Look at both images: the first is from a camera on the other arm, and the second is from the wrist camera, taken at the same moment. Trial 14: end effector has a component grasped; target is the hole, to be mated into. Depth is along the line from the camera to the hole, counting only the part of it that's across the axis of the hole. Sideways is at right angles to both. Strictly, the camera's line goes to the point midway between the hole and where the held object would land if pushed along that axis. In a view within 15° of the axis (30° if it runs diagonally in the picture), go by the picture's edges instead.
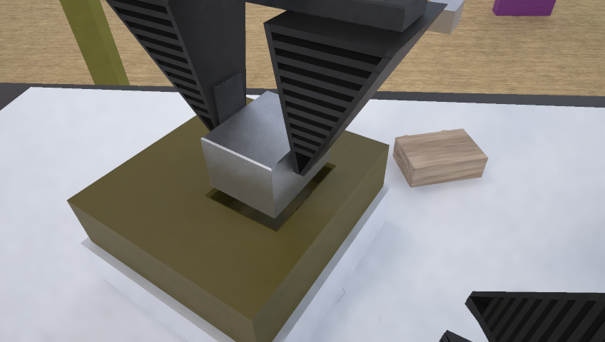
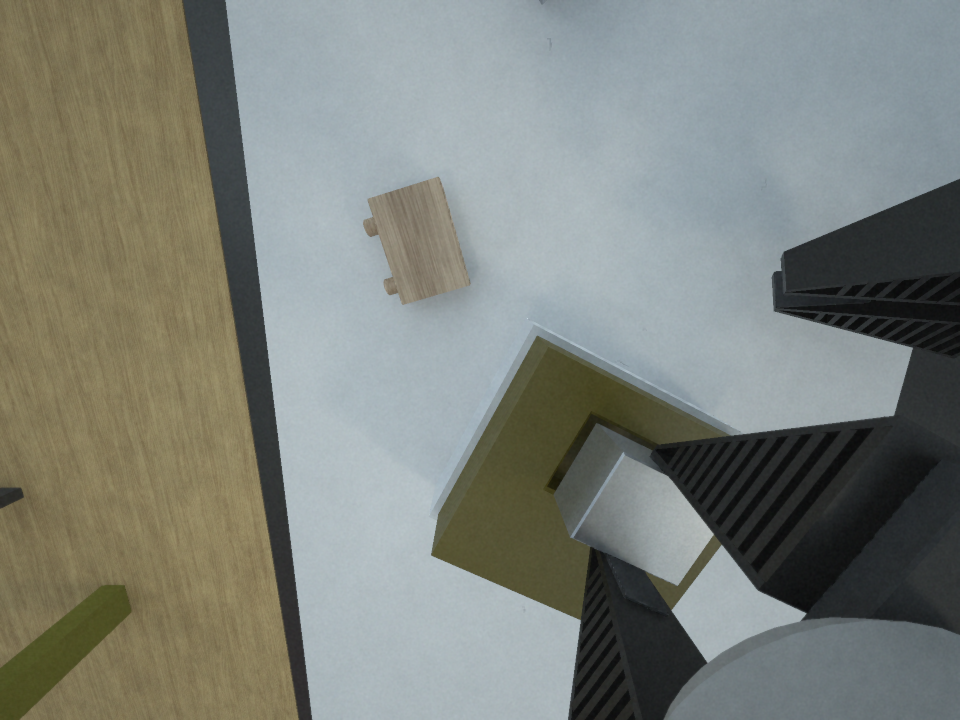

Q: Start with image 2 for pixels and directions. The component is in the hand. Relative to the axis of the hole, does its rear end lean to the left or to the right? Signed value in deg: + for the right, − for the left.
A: 2

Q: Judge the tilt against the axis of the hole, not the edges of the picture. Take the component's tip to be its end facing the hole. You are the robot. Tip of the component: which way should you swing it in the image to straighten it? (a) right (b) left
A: a

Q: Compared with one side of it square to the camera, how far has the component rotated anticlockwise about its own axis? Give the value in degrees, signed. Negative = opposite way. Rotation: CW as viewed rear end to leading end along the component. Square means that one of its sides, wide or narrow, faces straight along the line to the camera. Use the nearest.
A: 25

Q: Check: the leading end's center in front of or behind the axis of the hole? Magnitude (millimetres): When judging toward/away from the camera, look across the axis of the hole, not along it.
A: 0 mm
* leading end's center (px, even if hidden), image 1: (272,173)
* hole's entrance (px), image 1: (272,180)
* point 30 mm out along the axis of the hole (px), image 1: (266,120)
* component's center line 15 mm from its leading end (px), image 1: (270,145)
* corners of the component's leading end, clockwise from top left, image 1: (213,186), (270,137), (327,161), (274,218)
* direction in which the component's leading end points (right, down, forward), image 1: [0.00, 0.74, 0.67]
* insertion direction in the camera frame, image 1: [0.03, 0.75, 0.66]
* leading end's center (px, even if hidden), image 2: (620,480)
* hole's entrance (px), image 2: (616,475)
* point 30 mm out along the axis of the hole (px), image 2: (653,528)
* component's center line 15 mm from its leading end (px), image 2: (638,504)
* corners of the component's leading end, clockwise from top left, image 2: (596,424), (685,468), (642,533), (555,493)
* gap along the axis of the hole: 4 mm
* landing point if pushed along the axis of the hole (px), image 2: (616,475)
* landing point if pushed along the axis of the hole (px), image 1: (273,180)

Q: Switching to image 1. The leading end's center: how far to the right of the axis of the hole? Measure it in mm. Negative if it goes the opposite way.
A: 0

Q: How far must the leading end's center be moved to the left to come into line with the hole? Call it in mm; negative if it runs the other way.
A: 0
